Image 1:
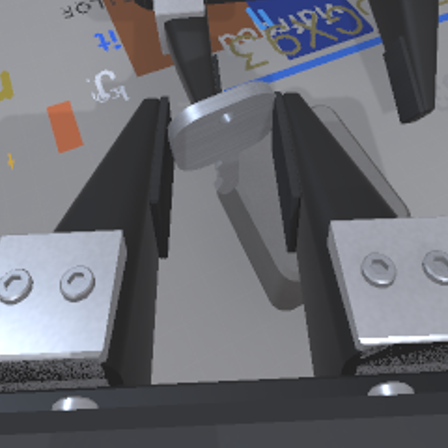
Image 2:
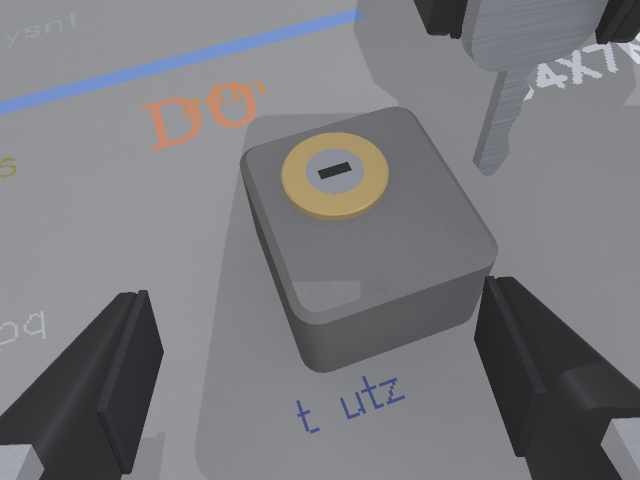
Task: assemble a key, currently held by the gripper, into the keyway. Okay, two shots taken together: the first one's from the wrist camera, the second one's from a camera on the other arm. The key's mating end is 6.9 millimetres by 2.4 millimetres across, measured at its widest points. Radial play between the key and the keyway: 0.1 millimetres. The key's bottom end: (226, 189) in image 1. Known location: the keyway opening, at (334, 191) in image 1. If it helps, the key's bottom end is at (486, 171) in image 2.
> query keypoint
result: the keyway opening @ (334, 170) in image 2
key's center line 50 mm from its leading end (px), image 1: (223, 104)
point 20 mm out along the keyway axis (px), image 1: (349, 155)
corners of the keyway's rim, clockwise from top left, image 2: (317, 170), (347, 161), (352, 170), (321, 179)
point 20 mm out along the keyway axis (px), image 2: (332, 101)
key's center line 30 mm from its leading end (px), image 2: (528, 42)
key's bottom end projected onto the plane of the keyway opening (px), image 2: (485, 175)
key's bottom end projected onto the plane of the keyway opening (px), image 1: (225, 191)
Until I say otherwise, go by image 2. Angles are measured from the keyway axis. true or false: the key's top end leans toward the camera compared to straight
false
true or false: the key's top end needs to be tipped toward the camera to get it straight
true
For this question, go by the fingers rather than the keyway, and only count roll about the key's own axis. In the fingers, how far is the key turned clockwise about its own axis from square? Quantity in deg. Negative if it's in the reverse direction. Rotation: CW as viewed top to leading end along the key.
-23
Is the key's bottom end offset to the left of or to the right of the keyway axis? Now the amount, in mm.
right, 32.1 mm
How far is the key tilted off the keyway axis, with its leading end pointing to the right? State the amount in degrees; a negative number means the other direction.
-2
